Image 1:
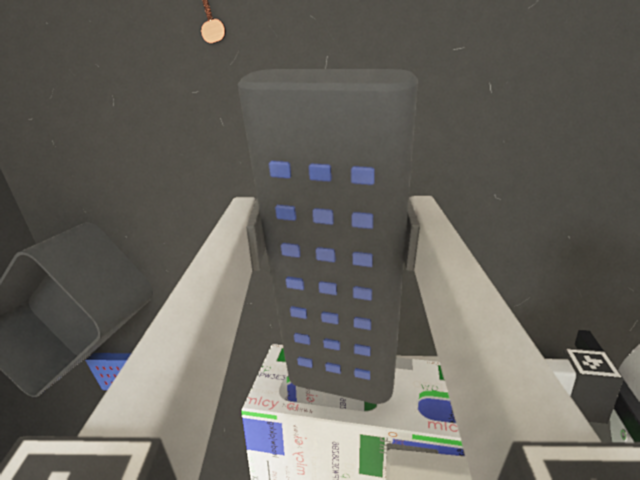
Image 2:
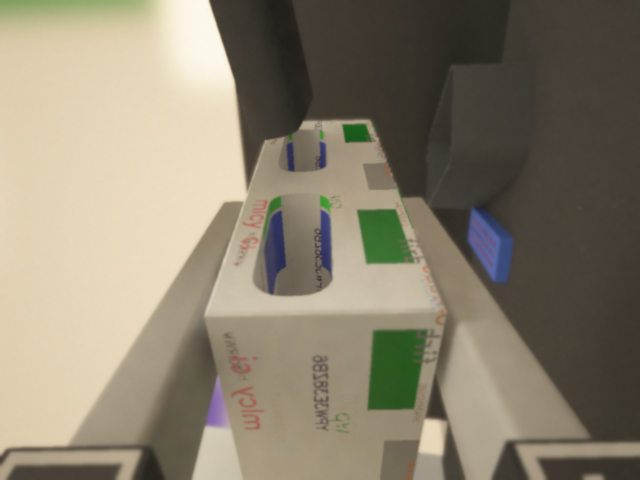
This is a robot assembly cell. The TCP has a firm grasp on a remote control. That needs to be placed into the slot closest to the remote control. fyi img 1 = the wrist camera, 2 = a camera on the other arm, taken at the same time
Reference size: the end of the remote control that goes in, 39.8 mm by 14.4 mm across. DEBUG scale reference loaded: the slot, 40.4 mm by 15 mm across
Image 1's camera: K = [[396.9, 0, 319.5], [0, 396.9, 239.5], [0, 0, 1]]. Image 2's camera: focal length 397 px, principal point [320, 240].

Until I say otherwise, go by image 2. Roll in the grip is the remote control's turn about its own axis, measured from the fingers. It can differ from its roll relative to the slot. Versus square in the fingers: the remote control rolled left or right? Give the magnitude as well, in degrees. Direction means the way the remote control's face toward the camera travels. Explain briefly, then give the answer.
Across its tip, its midline runs from [267, 121] to [305, 113]
Square in the fingers, that would run from [267, 123] to [305, 112]
So it's rolled about 15° left
Final answer: left, 15°

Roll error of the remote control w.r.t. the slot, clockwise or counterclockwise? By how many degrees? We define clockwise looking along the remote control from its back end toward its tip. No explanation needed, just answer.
clockwise, 6°

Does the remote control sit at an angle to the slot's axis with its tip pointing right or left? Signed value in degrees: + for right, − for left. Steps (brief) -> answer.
Tip at [286, 117]
20 mm back along its center line: [267, 46]
If it were straight, that would be at [281, 44]
The difference has a component of 14.5 px left
At about 3.62 px/mm, that's 14.5 / 3.62 = 4.0 mm
Its back end leans asin(4.0 / 20) = 12° that way, so its tip points right
Final answer: 12

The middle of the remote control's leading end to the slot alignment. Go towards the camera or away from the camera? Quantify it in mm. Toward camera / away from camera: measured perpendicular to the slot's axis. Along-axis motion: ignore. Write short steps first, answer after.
Image 2: tip at [286, 117], slot at [304, 147]
Image 1: tip at [340, 380], slot at [328, 391]
Let g be the gap along the axis, d the offset away from image 2's camera, and s the offset to the right in image 2
s ≈ -5.1 mm
In image 2 it looks 9.1 mm out along the axis: 0.94 g + 0.33 d + 0.01 s = 9.1
In image 1 it looks 4.3 mm across the axis (right is positive): -0.99 d + 0.12 s = 4.3
Solving: g = 11.5 mm, d = -5.0 mm
Final answer: away, 5.0 mm

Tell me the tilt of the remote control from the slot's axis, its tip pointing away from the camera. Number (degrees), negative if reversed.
-1
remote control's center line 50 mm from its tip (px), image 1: [335, 279]
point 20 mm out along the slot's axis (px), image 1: [328, 351]
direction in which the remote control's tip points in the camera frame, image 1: [0.06, 0.81, 0.58]
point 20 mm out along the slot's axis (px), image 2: [301, 83]
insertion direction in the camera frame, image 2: [0.02, 0.84, 0.54]
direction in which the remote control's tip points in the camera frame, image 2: [0.22, 0.82, 0.52]
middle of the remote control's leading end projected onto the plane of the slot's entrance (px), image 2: [288, 153]
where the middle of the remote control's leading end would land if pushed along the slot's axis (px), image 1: [340, 402]
